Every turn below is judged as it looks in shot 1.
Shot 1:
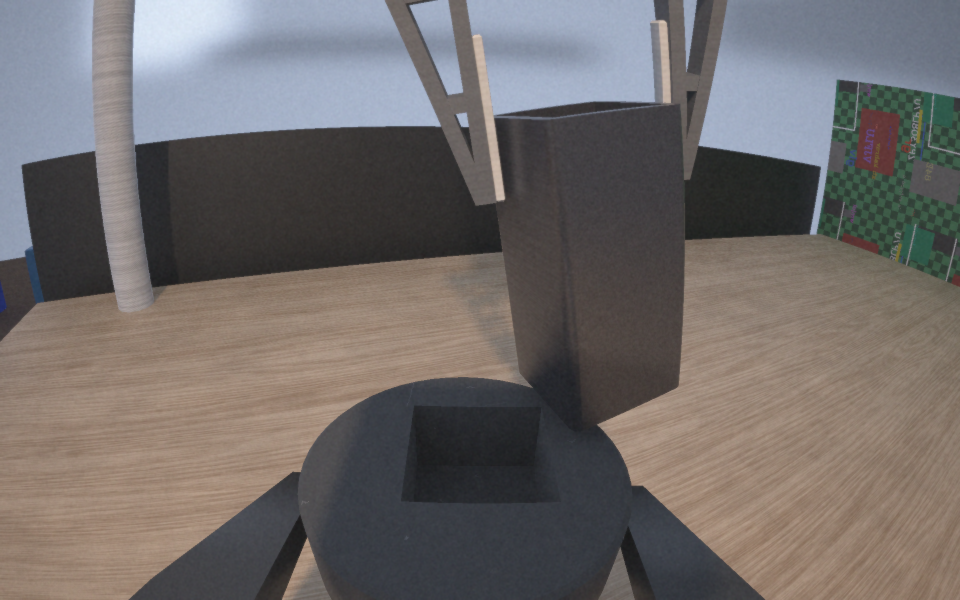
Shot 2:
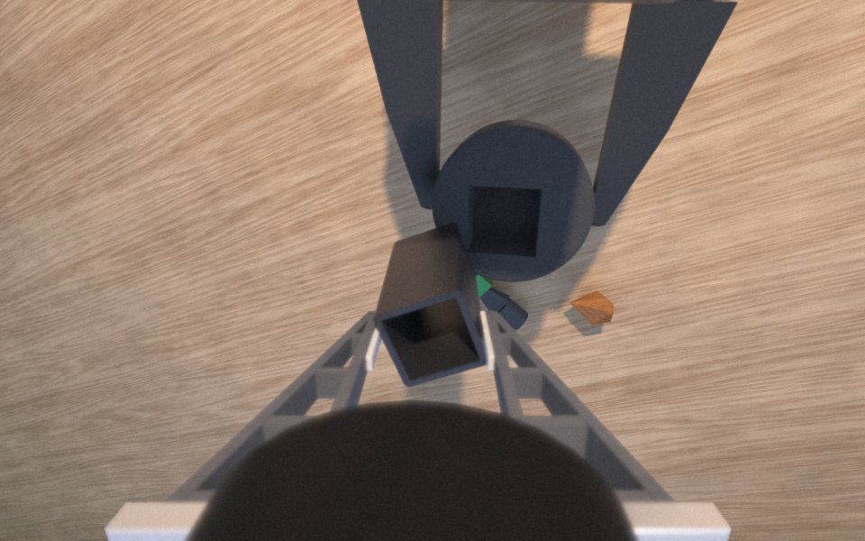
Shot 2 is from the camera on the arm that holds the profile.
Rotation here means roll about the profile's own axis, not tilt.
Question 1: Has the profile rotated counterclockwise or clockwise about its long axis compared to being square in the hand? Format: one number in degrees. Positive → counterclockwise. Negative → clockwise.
19.6
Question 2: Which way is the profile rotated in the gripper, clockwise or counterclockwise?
Counterclockwise
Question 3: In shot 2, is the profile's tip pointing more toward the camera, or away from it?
Away
